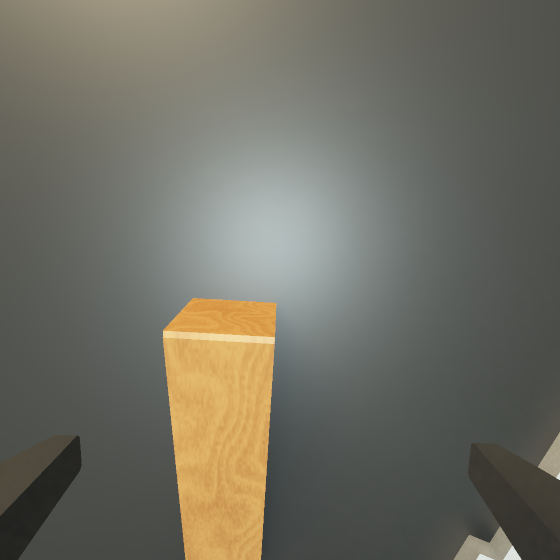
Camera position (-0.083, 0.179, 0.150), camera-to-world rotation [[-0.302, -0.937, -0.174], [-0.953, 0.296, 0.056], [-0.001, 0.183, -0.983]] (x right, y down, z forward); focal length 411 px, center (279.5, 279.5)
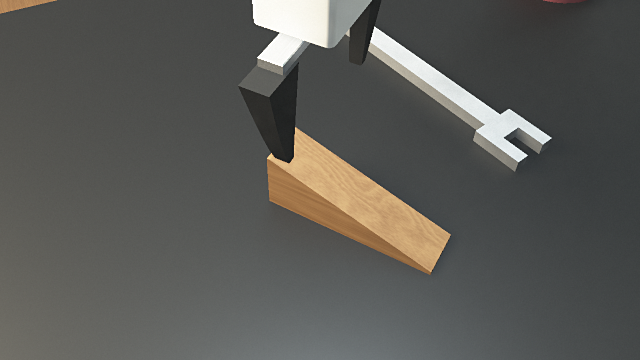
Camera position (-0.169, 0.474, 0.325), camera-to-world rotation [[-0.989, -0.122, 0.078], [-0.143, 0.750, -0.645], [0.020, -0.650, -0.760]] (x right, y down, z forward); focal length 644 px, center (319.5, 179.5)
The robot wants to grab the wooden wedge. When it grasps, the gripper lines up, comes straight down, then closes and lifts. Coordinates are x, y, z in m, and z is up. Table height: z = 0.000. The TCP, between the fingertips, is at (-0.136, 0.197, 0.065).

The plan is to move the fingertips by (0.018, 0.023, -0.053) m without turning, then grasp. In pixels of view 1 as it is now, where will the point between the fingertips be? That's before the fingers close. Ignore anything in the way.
(200, 337)

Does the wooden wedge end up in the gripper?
Yes

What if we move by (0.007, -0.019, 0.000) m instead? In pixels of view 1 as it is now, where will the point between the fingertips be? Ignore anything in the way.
(346, 403)

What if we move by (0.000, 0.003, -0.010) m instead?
(264, 434)

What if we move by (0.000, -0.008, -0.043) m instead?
(301, 369)

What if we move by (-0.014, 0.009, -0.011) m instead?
(258, 484)

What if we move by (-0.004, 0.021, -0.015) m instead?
(206, 454)

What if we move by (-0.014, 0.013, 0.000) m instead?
(243, 521)

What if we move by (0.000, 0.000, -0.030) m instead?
(275, 394)

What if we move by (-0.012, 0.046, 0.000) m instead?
(109, 551)
